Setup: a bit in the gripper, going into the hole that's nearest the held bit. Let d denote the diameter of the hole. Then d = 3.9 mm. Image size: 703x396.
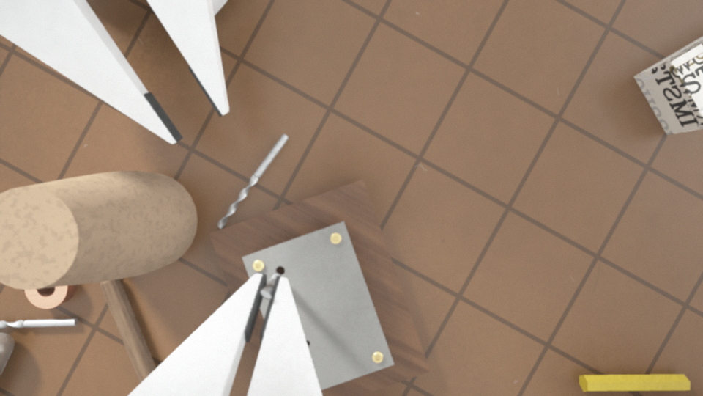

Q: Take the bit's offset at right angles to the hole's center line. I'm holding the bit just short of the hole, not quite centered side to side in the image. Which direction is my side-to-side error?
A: Leftward.

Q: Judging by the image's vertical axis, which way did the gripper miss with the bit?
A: Down

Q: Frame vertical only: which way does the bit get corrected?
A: Toward the top

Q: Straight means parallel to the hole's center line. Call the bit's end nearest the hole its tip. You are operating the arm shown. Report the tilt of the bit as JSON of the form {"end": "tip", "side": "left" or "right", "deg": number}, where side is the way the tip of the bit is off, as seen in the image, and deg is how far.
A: {"end": "tip", "side": "left", "deg": 6}

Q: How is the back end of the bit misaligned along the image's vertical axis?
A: Tilted up

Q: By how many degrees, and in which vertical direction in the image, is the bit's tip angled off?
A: 7° down

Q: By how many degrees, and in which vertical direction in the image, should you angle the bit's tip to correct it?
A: 7° up
